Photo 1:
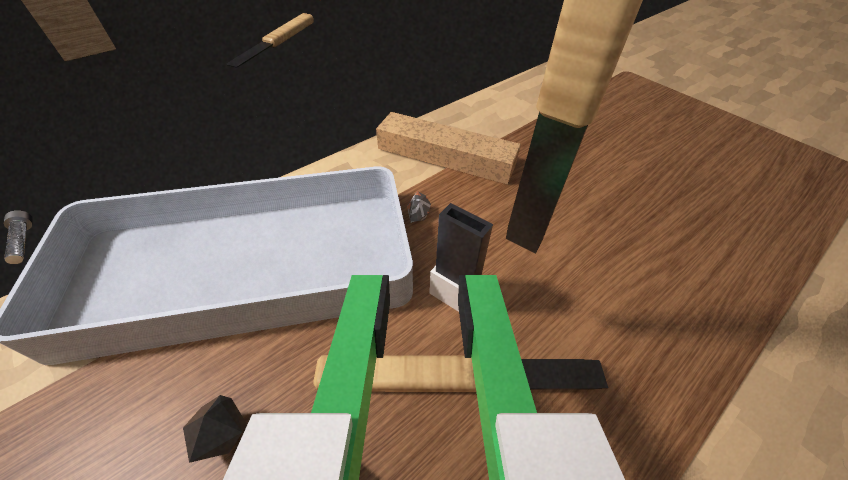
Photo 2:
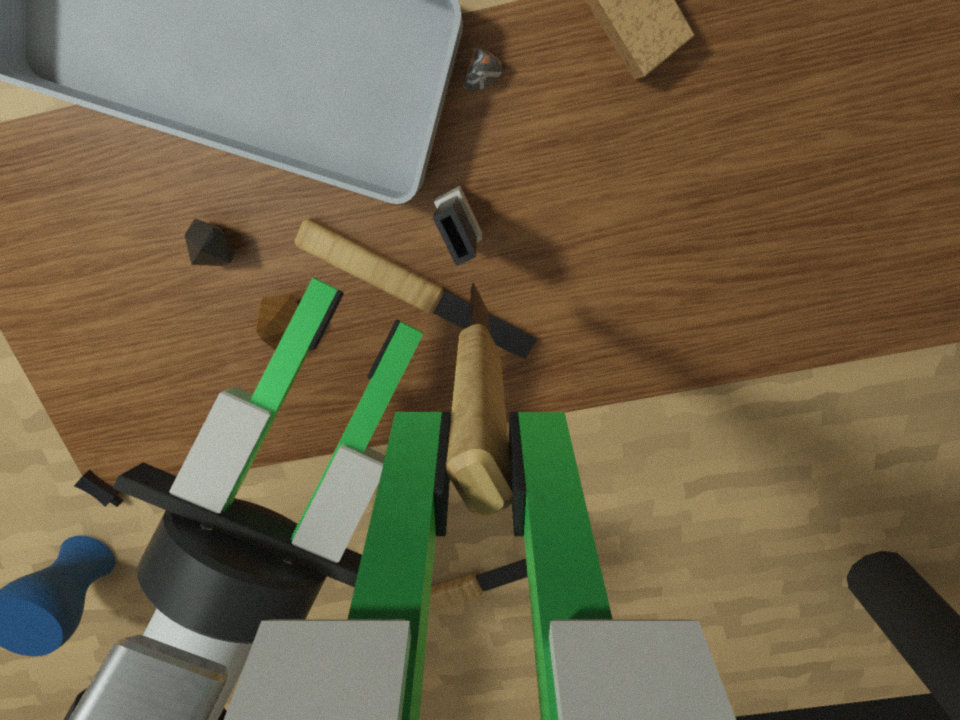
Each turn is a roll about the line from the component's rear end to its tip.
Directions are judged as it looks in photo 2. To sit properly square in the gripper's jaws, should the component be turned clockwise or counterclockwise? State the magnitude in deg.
clockwise, 26.1°
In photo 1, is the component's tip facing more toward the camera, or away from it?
away
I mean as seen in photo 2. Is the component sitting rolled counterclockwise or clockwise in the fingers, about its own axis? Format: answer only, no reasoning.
counterclockwise
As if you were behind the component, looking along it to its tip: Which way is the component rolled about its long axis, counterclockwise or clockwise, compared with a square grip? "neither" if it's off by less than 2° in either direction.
counterclockwise
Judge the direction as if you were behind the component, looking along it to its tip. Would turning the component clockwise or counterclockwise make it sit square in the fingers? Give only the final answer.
clockwise
